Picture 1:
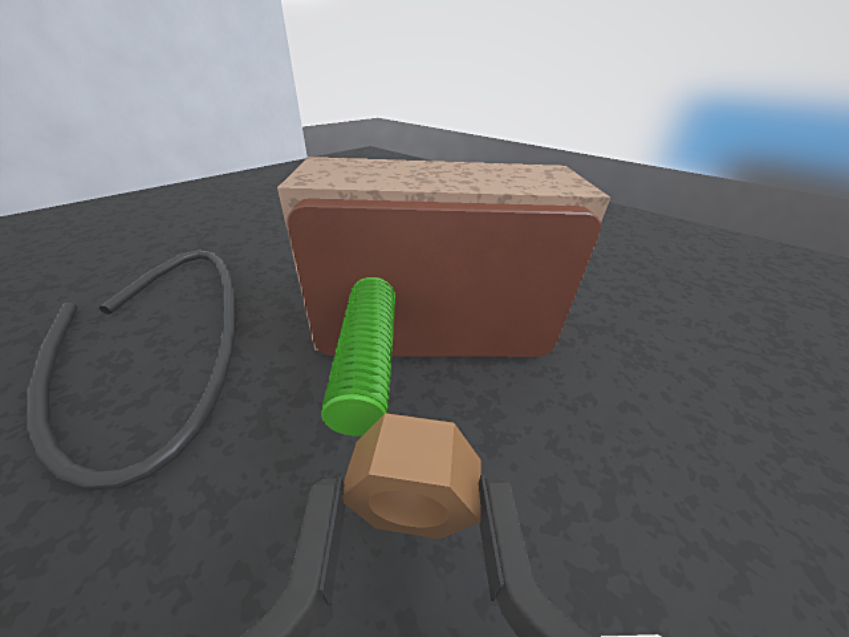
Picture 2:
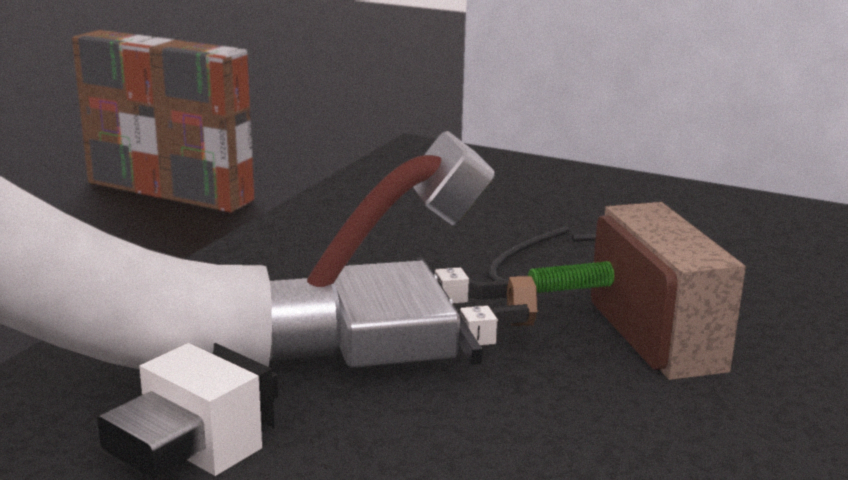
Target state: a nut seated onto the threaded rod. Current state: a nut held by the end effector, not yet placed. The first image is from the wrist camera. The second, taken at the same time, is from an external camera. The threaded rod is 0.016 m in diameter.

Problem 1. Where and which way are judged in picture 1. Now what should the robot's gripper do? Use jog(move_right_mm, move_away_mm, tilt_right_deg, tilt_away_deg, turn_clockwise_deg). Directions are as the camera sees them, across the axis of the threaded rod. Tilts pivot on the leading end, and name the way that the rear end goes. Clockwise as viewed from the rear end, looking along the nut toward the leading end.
jog(-15.4, -4.7, 9, -1, 0)
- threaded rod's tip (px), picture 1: (354, 418)
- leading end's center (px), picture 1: (417, 449)
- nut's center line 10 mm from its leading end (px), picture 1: (411, 492)
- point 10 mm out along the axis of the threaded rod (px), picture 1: (348, 459)
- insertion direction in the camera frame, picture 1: [-0.03, -0.63, 0.78]
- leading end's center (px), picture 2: (532, 300)
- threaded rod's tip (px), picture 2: (532, 281)
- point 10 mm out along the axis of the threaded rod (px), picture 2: (516, 282)
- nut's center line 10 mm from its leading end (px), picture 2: (516, 301)
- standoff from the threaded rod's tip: 4.6 mm
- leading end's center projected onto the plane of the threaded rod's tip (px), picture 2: (540, 300)
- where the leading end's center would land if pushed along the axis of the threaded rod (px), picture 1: (417, 432)
